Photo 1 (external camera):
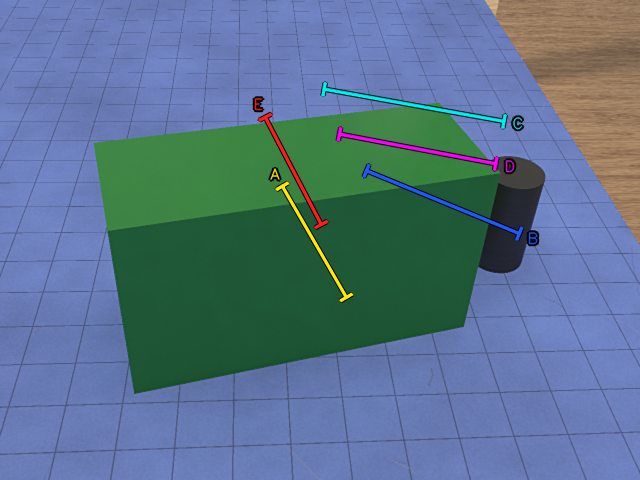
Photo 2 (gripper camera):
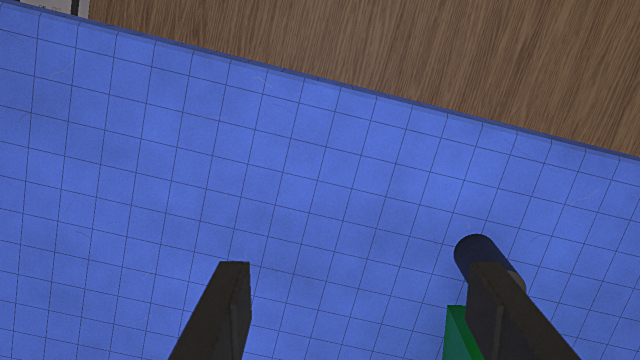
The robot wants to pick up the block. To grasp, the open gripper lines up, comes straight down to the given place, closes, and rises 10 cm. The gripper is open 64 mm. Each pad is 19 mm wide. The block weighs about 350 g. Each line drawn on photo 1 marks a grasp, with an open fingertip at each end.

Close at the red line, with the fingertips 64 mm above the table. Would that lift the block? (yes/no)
yes
